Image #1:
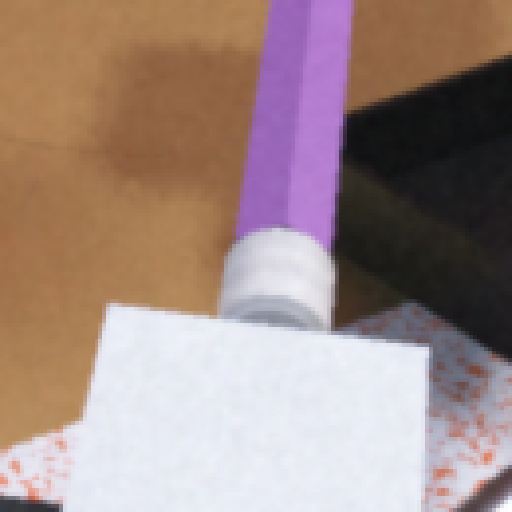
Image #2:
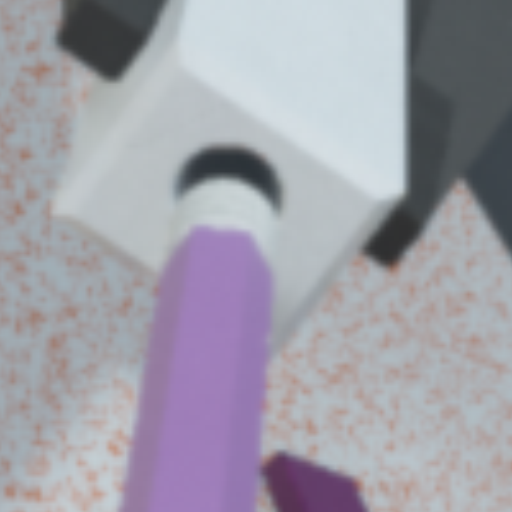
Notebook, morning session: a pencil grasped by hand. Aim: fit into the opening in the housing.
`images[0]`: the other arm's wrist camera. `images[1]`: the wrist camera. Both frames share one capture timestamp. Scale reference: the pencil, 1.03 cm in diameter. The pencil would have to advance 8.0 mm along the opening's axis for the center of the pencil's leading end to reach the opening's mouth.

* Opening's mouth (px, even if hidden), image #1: [263, 405]
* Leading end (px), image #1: [270, 346]
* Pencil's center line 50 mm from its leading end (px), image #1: [305, 49]
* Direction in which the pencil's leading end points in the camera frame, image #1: [-0.06, 0.59, -0.81]
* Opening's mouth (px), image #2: [227, 199]
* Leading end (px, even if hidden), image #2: [223, 228]
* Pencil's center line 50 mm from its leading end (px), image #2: [195, 451]
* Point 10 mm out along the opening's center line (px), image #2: [222, 235]
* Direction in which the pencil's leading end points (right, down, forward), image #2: [0.02, -0.40, 0.92]
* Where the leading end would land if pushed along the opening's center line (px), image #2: [228, 199]
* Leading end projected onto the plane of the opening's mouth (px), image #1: [263, 404]

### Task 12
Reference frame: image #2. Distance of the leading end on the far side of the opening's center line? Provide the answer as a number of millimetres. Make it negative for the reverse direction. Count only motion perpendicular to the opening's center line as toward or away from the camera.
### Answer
0.0

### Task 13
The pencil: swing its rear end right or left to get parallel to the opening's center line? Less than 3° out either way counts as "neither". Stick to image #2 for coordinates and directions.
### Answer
neither
